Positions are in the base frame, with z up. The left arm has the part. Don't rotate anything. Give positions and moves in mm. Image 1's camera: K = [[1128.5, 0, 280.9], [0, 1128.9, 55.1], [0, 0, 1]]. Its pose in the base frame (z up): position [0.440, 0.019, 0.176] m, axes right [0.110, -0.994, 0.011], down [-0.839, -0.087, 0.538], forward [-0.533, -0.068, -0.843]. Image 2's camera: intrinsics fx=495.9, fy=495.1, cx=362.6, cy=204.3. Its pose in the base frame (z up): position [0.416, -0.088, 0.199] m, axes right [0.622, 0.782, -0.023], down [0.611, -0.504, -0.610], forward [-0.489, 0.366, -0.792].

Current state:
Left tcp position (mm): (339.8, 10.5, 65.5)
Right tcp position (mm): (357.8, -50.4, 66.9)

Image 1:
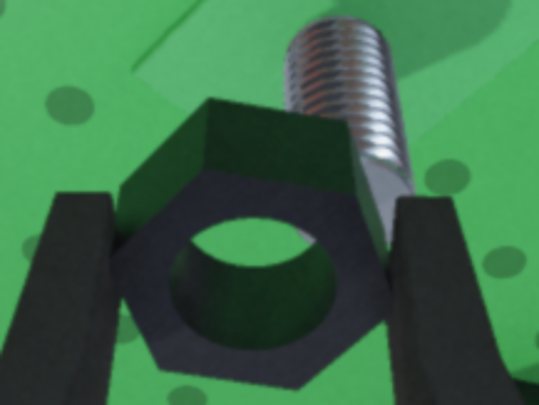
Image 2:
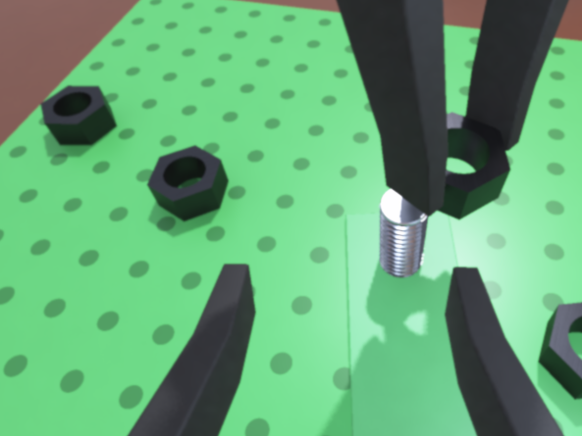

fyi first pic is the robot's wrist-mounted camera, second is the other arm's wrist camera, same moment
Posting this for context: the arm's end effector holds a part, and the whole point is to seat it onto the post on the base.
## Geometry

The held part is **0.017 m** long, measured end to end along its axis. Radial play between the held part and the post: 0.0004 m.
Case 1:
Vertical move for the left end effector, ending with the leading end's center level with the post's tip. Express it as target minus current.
(0.0, 0.0, -10.6)
